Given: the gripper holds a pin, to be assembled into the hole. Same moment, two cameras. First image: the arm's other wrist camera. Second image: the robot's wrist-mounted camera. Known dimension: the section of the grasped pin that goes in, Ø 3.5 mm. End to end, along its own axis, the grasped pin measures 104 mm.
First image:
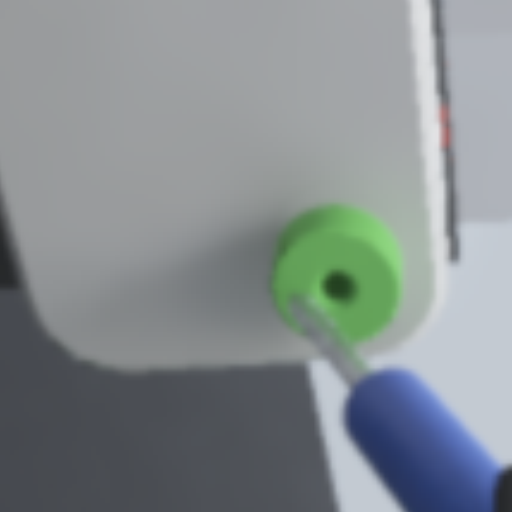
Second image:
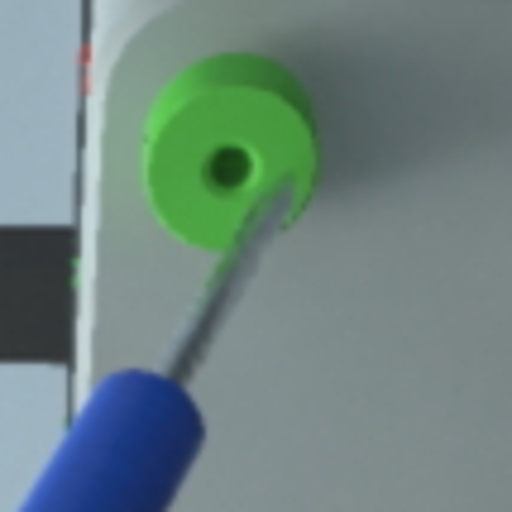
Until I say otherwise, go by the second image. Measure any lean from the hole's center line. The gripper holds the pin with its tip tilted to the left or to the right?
The tip is tilted to the right.
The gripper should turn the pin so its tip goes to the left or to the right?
So the tip goes to the left.
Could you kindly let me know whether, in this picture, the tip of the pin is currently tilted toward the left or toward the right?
The tip is tilted toward the right.
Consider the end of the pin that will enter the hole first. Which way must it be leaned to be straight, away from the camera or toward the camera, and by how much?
Away from the camera, 3°
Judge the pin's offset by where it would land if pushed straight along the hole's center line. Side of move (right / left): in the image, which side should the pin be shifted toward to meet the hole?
Left
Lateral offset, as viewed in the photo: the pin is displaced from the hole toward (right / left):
Right
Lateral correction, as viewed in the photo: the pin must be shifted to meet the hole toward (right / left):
Left
